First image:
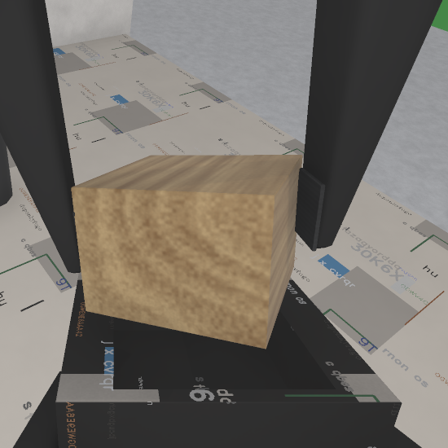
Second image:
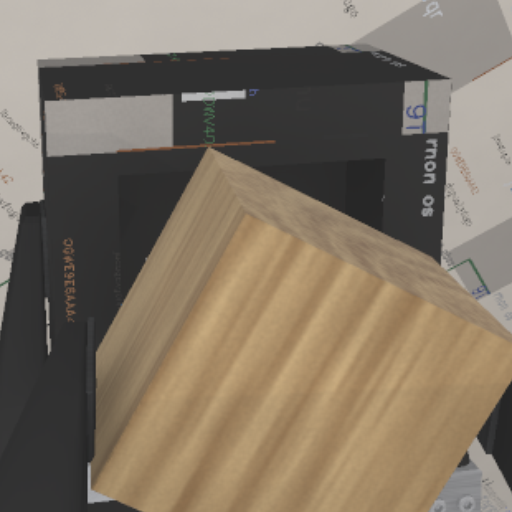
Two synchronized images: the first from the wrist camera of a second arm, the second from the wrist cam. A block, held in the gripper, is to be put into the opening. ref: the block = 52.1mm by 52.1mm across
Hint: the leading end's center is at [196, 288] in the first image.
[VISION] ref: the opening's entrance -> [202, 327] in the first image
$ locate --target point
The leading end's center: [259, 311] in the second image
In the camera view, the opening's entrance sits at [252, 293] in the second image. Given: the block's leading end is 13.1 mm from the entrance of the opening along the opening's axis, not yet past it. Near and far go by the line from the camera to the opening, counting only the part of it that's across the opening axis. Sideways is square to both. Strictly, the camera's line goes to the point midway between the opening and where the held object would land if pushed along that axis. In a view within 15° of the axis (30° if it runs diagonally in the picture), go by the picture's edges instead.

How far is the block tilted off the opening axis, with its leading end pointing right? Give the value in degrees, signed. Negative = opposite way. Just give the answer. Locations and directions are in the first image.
5
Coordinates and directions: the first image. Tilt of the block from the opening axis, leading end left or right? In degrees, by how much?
Right, 5°
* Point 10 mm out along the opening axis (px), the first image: [205, 300]
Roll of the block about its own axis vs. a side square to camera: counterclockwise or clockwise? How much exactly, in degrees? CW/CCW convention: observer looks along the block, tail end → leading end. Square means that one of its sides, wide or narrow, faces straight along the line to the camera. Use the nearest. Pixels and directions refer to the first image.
Clockwise, 19°
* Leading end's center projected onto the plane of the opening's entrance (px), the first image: [193, 322]
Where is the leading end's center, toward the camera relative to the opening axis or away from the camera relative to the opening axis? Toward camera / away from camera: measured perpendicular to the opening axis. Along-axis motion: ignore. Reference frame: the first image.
Away
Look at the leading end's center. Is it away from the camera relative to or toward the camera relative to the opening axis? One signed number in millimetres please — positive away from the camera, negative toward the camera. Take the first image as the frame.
2.1
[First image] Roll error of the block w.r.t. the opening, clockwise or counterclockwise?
Clockwise
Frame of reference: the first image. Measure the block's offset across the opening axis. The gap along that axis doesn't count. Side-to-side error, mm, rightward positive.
-3.0 mm
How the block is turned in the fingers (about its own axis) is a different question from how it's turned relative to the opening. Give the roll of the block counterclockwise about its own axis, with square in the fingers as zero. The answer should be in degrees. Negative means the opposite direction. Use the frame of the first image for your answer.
-28
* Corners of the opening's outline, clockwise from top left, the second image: [118, 175], [385, 158], [374, 399], [124, 424]
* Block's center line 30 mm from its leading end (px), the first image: [195, 197]
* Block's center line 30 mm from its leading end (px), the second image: [296, 392]
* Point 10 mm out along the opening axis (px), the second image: [266, 315]
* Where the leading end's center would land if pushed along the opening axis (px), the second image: [242, 282]
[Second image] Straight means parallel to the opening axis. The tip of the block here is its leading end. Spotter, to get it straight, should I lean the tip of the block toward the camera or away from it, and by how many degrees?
Toward the camera, 4°
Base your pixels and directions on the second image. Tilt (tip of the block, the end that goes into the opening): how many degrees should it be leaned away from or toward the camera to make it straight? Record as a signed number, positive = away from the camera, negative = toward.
-4°
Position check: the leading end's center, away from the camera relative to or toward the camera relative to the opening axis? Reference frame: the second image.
Toward
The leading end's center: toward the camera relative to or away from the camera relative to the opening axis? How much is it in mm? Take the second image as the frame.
Toward, 3.6 mm
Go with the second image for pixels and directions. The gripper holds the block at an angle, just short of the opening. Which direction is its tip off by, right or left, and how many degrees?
Right, 3 degrees
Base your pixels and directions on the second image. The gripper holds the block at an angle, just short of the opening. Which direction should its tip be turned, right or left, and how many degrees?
Left, 3 degrees
